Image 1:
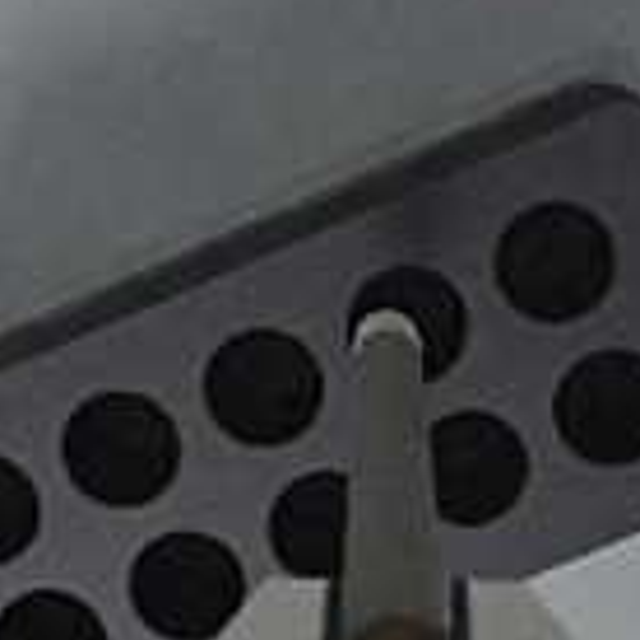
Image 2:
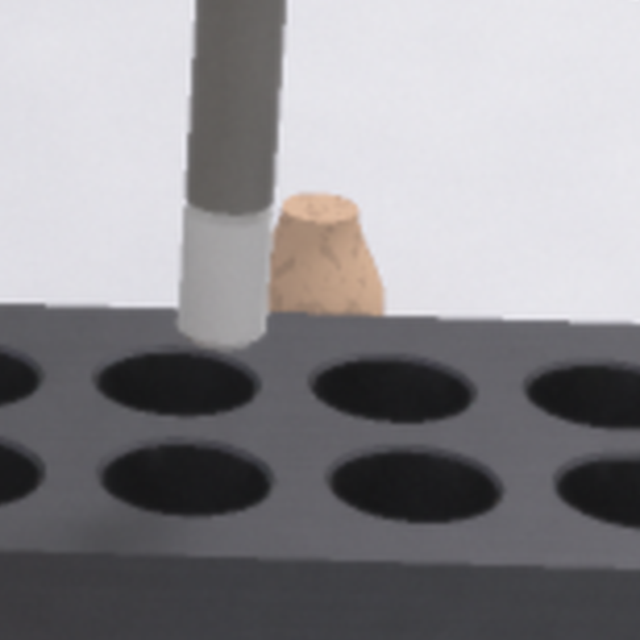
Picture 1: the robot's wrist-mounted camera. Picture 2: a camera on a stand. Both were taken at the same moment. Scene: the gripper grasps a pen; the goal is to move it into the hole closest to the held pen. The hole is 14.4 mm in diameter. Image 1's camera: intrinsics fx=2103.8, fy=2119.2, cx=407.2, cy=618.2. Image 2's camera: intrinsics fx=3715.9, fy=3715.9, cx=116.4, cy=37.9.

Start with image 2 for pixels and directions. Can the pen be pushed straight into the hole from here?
Yes. It's lined up and straight, so guide it straight in.
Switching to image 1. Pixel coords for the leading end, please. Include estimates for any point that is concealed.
[387, 341]
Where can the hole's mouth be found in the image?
[408, 326]
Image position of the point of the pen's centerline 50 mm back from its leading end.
[389, 442]
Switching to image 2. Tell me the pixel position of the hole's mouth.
[185, 476]
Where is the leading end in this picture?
[221, 337]
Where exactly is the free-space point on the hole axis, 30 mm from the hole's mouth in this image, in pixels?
[204, 147]
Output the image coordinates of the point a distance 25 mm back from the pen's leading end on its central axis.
[238, 55]
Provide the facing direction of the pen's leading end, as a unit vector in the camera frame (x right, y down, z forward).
[-0.05, 0.94, 0.33]
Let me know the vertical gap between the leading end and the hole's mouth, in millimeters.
13.8 mm
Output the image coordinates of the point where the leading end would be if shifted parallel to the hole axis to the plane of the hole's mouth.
[212, 486]
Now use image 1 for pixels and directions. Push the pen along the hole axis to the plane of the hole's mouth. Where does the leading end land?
[386, 320]
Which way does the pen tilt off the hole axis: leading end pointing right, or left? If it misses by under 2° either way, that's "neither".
neither
